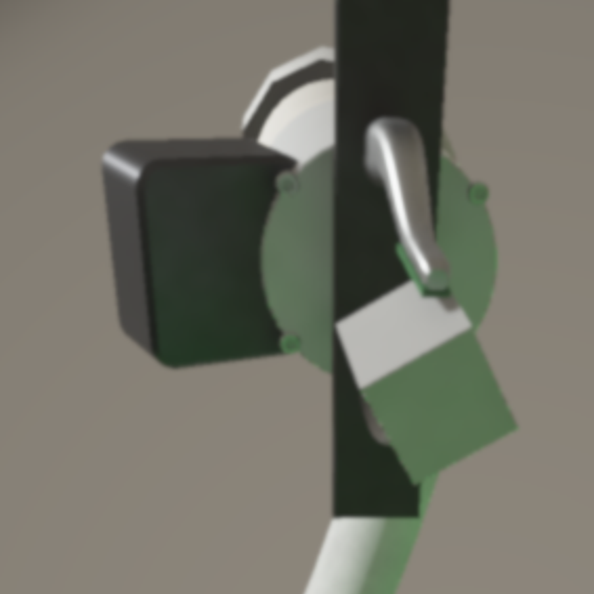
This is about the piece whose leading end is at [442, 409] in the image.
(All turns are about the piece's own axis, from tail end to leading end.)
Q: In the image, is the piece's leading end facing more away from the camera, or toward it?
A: Toward

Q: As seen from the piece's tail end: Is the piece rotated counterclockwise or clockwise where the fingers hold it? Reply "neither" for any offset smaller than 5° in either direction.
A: Clockwise
